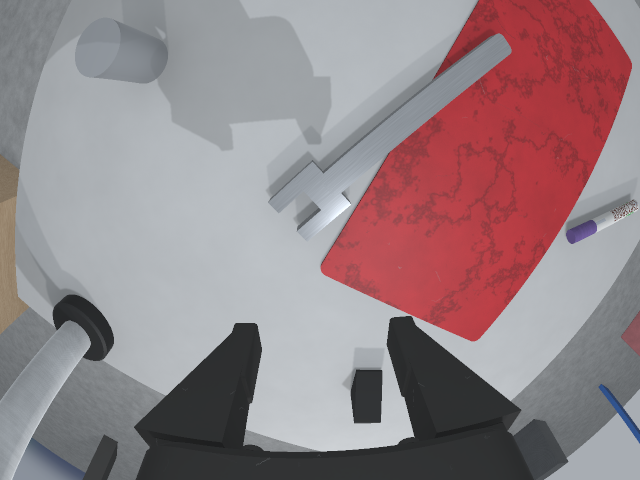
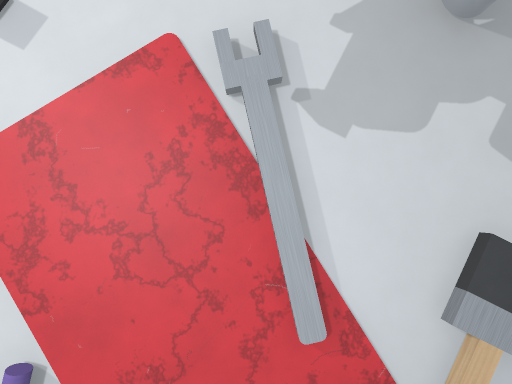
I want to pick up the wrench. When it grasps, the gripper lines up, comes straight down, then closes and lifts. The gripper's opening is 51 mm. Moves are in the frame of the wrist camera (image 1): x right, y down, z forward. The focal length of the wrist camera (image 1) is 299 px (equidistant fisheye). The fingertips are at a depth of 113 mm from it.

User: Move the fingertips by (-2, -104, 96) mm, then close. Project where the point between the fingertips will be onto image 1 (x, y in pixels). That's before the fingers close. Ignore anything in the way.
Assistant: (319, 148)

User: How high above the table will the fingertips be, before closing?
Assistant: 8 mm

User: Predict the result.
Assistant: A finger hits the wrench on the way in.
